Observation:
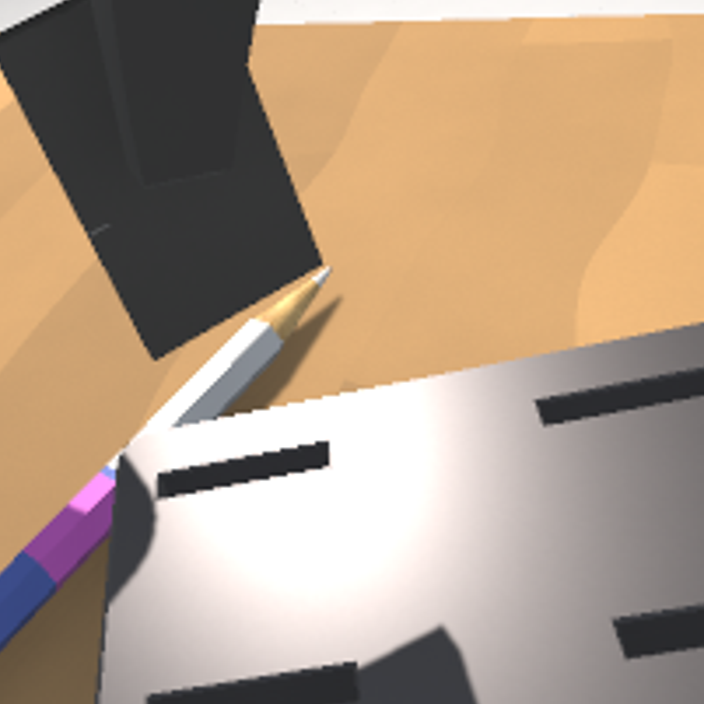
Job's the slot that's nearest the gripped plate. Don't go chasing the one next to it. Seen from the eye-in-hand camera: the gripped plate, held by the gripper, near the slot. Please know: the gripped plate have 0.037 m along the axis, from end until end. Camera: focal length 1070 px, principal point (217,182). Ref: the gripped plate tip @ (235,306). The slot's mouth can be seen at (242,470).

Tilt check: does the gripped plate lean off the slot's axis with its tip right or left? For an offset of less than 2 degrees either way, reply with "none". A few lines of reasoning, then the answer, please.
Tip at (235,306)
10 mm back along its center line: (201,231)
If it were straight, that would be at (209,231)
The difference has a component of 7.5 px left
At about 10.17 px/mm, that's 7.5 / 10.17 = 0.7 mm
Its top leans asin(0.7 / 10) = 4° that way, so its tip points right
Answer: right
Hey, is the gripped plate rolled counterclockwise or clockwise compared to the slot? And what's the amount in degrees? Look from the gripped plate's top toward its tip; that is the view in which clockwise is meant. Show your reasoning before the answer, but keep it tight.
Across its tip, its midline runs from (150,355) to (318,259)
Matched to the slot, that would run from (144,332) to (328,280)
So it's rolled about 23° counterclockwise
Answer: 23 degrees counterclockwise
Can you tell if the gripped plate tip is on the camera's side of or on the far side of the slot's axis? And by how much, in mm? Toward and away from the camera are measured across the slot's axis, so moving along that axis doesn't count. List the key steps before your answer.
Tip at (235,306), slot at (242,470)
Gap along the axis ≈ 26.3 mm
Pushed straight in, it lands at (293,474)
Its miss has a component of 22.4 px towards the camera
Scale that way ≈ 6.49 px/mm
Offset = 22.4 / 6.49 = 3.5 mm
Answer: 3.5 mm to the camera's side
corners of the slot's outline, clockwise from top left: (159,474), (326,442), (328,465), (158,497)
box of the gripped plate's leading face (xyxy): [145, 253, 324, 362]
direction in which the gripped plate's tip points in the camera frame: [0.34, 0.80, 0.50]
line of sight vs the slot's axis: 43 degrees
